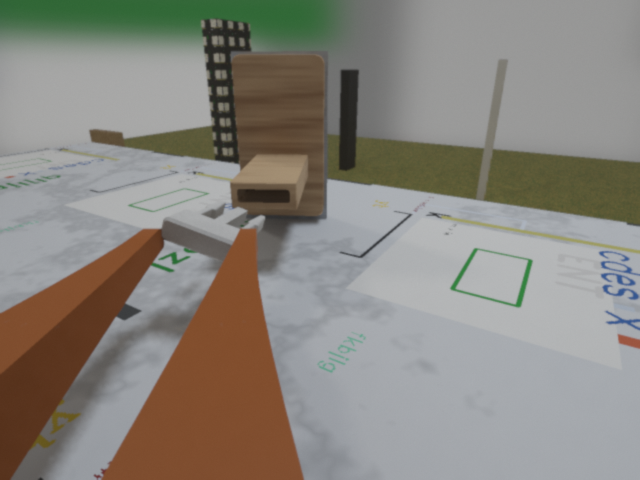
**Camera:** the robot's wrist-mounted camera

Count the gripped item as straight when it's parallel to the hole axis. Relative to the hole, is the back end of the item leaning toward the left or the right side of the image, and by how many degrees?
Toward the left side, 8 degrees
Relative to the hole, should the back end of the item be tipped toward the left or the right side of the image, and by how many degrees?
Toward the right side, 8 degrees
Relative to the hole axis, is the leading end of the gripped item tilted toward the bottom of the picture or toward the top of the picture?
Down
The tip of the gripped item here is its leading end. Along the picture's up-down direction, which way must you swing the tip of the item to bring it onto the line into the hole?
Upward
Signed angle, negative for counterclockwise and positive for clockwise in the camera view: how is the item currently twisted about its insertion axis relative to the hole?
17°
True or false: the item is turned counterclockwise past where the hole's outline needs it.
False
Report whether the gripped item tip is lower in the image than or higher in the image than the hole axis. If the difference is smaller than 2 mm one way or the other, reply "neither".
Lower
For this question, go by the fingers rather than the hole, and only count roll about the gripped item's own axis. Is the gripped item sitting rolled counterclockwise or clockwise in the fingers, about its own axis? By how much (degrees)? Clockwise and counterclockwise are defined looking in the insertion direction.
Clockwise, 18 degrees
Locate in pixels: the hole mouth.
(263, 196)
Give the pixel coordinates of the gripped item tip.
(241, 214)
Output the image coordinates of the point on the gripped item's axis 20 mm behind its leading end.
(222, 226)
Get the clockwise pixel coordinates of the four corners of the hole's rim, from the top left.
(236, 188), (289, 189), (290, 203), (237, 202)
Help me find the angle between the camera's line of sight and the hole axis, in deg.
20 degrees
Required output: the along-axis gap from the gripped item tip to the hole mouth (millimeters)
8.2 mm
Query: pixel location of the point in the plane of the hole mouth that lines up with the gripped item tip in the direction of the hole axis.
(245, 208)
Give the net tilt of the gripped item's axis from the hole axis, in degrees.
10 degrees
